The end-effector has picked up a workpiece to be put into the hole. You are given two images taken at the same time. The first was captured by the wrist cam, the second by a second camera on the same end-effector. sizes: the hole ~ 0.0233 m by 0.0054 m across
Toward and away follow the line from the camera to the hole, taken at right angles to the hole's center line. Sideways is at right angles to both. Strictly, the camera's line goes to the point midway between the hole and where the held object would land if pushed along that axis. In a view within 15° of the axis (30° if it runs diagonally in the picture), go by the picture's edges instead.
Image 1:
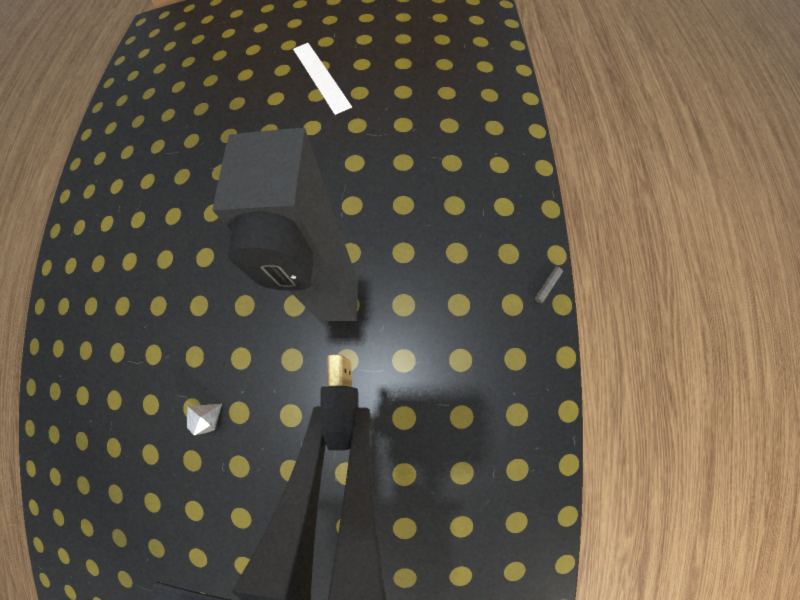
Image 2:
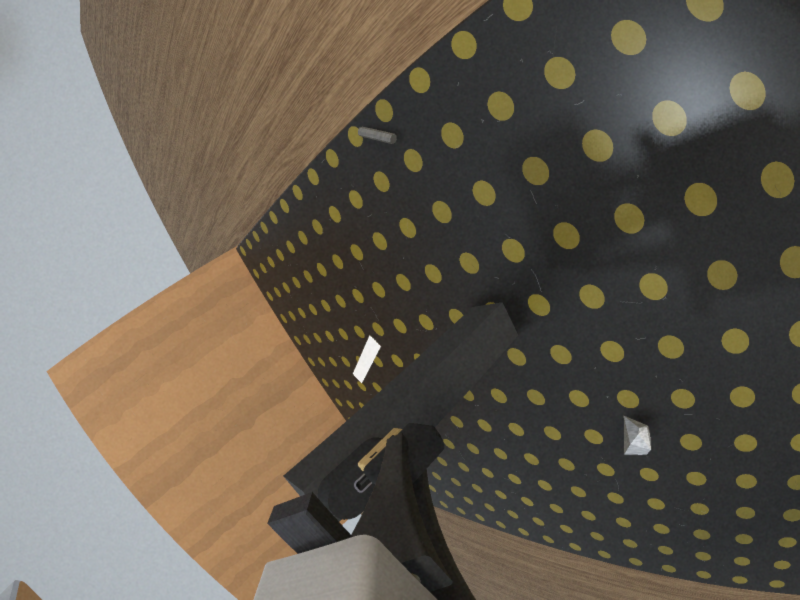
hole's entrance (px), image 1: (279,276)
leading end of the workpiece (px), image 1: (340,358)
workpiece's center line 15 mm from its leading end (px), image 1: (341,402)
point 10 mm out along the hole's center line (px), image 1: (277,303)
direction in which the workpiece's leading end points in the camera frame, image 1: [-0.04, -0.97, 0.22]
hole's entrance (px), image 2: (374,472)
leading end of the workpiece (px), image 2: (379,449)
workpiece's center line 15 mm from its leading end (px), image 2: (399,454)
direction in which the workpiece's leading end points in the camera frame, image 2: [-0.56, 0.15, 0.81]
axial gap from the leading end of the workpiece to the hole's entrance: 0.029 m
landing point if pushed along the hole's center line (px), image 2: (346,438)
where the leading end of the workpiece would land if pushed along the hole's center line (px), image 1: (343,275)
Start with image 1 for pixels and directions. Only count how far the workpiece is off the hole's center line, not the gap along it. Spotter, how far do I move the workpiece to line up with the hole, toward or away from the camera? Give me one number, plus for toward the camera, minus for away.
-6 mm
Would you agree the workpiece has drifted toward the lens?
Yes
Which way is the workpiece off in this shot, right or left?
It's off to the right.
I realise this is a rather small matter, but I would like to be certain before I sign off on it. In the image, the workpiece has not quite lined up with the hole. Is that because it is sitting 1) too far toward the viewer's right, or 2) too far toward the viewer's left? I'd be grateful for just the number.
1
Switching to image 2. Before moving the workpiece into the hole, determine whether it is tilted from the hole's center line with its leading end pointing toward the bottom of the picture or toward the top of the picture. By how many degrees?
1 degree down
